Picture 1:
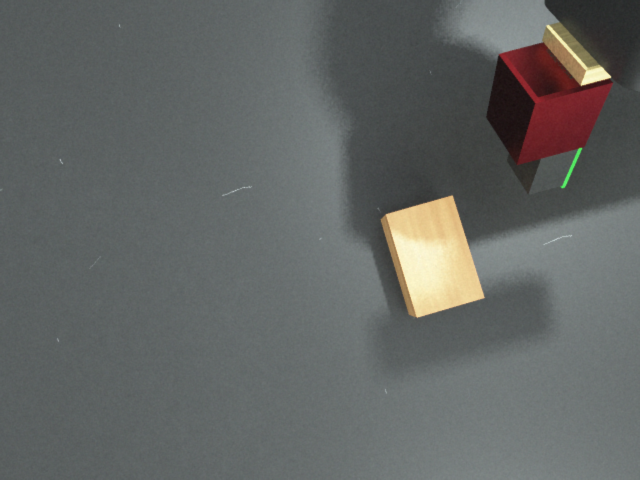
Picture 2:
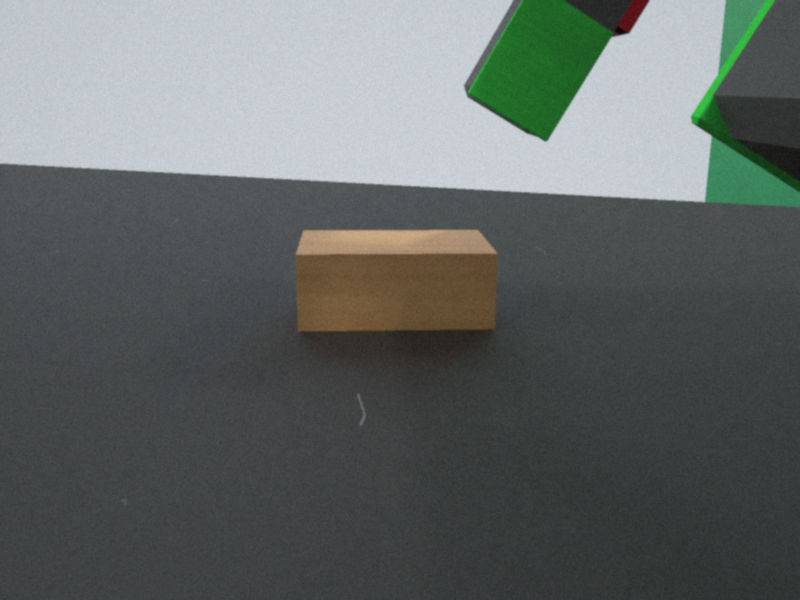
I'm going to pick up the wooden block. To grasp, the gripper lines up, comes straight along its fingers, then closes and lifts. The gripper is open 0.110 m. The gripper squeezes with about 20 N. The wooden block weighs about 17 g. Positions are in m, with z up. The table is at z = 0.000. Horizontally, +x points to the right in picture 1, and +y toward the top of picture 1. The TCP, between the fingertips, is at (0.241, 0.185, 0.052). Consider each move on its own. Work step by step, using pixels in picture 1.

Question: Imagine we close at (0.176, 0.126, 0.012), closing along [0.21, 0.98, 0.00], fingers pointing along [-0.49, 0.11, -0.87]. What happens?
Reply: Open fingertips: (468, 403) and (512, 170)
Their height above the table: 0.012 m
Way in: clear.
The fingers overlap it by 0.004 m from their tips.
They meet a corner or a slope.
That's too steep for friction to hold.
Answer: It slips out as the fingers close.

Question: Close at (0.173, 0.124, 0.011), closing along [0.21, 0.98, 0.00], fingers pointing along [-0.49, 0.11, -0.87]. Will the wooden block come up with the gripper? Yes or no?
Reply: Open fingertips: (461, 408) and (505, 176)
Their height above the table: 0.011 m
Way in: clear.
The fingers overlap it by 0.006 m from their tips.
They meet a corner or a slope.
That's too steep for friction to hold.
Answer: No

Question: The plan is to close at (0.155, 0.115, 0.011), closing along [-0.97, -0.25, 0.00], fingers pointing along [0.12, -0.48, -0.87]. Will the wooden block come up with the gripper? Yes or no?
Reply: Open fingertips: (330, 339) and (559, 280)
Their height above the table: 0.011 m
Way in: clear.
The fingers overlap it by 0.014 m from their tips.
Width at the pads: 0.031 m
Once gripped, the pads press on it head-on.
Weight: about 17 g
Center of mass: (430, 256)
The pads can hold that.
Answer: Yes
